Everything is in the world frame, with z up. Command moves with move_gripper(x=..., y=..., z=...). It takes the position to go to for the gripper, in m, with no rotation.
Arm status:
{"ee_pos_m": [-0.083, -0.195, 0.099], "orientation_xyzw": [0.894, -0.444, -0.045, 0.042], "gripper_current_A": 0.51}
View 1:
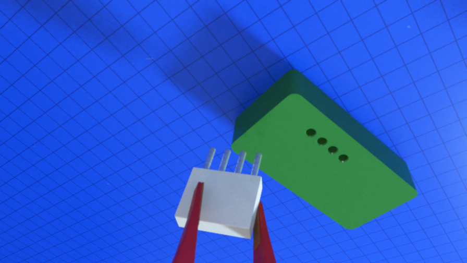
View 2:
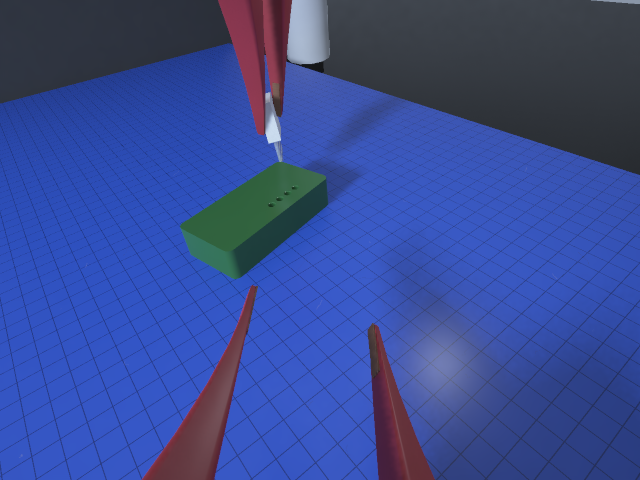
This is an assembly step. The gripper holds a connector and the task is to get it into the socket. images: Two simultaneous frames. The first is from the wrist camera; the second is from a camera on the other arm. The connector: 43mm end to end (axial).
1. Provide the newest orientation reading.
[0.894, -0.444, -0.045, 0.042]
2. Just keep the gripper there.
move_gripper(x=-0.083, y=-0.195, z=0.099)
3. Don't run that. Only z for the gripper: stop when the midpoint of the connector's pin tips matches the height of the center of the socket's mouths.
move_gripper(x=-0.083, y=-0.195, z=0.092)
